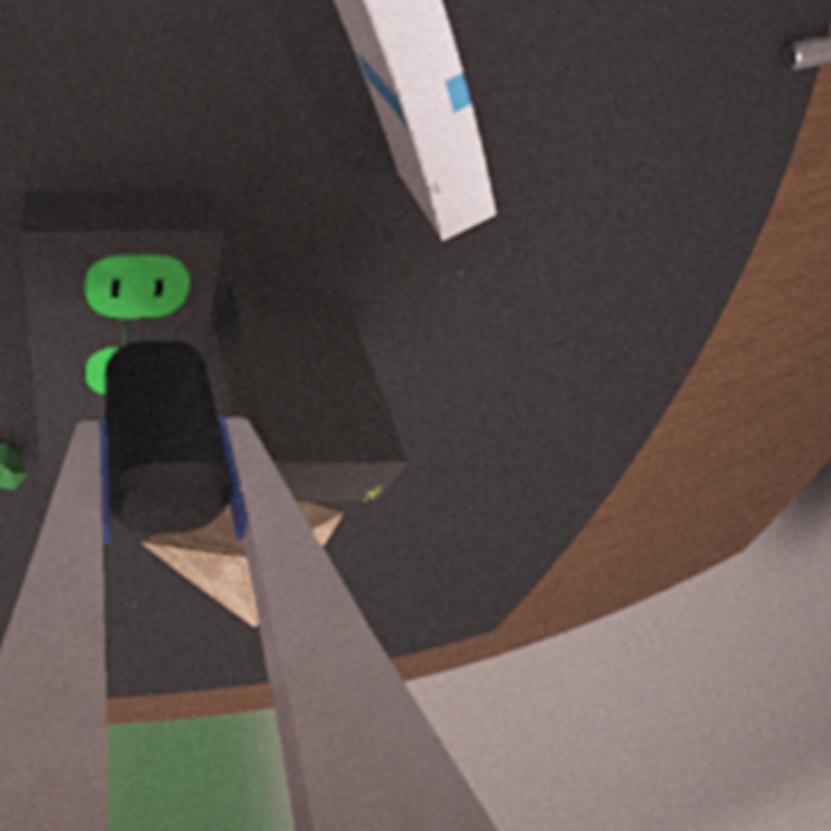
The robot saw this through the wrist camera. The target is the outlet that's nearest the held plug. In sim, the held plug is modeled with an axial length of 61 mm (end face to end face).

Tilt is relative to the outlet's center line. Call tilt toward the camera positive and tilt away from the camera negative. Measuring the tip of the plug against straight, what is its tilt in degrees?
-9.2°

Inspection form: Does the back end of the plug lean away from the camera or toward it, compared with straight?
The back end leans 9.2° toward the camera.

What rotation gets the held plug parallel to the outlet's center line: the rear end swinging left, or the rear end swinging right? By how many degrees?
1.1 degrees left

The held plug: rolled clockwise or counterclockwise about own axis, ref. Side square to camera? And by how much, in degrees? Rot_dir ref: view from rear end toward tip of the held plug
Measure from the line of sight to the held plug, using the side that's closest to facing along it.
9.1 degrees clockwise

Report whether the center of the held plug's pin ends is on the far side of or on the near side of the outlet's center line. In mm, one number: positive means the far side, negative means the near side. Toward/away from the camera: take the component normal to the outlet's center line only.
-0.7

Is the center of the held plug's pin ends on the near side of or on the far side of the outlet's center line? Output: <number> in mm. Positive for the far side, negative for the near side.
-0.7
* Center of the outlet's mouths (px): (137, 288)
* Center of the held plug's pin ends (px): (148, 331)
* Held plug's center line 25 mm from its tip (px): (156, 392)
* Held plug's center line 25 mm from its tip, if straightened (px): (155, 404)
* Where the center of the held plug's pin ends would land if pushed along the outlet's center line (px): (144, 285)
